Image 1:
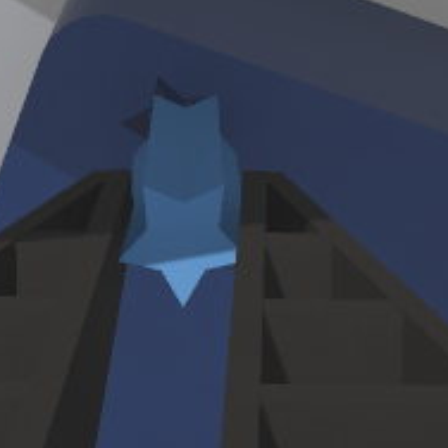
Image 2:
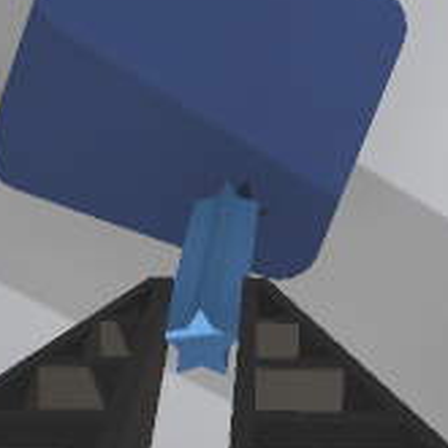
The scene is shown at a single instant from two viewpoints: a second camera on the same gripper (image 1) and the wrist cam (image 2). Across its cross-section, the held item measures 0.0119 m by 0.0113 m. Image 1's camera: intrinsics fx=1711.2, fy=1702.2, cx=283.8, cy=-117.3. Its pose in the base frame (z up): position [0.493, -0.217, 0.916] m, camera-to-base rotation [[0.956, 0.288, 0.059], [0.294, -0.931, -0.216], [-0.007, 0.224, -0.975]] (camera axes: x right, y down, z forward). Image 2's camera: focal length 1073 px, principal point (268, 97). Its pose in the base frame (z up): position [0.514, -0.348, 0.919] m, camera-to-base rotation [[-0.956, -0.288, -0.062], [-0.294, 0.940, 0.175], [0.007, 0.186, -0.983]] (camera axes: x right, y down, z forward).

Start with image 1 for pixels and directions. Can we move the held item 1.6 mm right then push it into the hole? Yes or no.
No. That move goes the wrong way. Swing the held item's back end 10° to the far side, pivoting on its leading end. Twist it 20° clockwise, as seen from its back end. Move the held item 1.6 mm left. Then slide it straight in.

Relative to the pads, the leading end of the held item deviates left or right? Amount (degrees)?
left, 3°
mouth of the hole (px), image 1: (173, 125)
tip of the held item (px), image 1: (185, 136)
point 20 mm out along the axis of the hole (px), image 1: (160, 193)
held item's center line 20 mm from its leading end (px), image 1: (184, 176)
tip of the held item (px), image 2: (227, 210)
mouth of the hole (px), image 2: (236, 210)
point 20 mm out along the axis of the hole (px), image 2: (233, 244)
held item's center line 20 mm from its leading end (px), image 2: (217, 263)
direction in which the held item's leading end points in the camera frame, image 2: [0.05, -0.34, 0.94]
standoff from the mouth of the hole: 2.1 mm
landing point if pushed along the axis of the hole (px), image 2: (228, 207)
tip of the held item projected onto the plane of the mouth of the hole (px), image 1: (186, 130)
